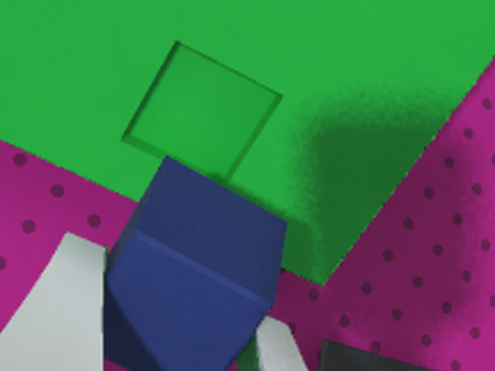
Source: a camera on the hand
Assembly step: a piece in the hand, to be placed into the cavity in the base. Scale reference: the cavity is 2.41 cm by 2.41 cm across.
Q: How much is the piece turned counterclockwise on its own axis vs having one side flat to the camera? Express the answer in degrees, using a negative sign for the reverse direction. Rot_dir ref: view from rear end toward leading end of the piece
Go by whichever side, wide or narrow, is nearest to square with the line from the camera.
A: -13
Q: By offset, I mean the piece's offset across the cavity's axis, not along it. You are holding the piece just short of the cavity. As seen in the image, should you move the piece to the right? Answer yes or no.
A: Yes
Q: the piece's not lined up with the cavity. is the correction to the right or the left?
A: to the right
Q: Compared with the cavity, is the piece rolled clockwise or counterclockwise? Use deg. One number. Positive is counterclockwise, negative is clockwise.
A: 1
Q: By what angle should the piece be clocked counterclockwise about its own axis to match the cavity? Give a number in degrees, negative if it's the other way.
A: -1
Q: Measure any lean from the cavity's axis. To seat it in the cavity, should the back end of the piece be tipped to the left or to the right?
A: right
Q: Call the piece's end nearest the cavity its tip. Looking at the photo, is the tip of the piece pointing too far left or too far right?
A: It's pointing too far right.
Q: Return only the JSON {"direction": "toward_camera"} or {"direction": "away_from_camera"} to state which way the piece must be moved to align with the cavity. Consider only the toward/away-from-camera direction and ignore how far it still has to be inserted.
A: {"direction": "toward_camera"}
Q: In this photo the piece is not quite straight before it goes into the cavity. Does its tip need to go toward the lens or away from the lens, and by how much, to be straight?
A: Toward the lens, 4°
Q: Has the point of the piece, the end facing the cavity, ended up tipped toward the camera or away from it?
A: Away from it
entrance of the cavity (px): (200, 118)
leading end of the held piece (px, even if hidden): (195, 238)
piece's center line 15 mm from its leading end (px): (181, 283)
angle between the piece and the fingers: 10 degrees
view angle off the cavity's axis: 26 degrees
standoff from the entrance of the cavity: 40.3 mm
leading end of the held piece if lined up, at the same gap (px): (205, 225)
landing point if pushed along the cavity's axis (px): (192, 129)
